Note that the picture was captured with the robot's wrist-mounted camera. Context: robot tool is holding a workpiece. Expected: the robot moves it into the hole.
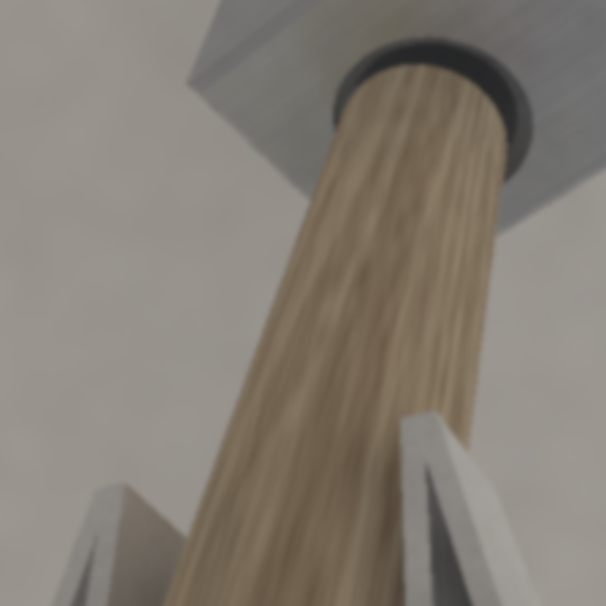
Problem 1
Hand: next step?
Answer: Swing the workpiece's back end 3° right and 5° away from the camera, pivoting on its tip. Move the workpiece 0.8 mm right and 1.6 mm towards the camera. Then slide it straight in.
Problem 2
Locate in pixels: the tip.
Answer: [422, 140]
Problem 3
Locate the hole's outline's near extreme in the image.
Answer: [440, 51]
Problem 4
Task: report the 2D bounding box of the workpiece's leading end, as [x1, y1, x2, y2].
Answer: [340, 65, 506, 213]
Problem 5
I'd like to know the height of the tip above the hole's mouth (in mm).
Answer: 1.1 mm
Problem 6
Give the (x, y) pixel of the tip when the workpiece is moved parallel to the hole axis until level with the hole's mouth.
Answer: [422, 134]
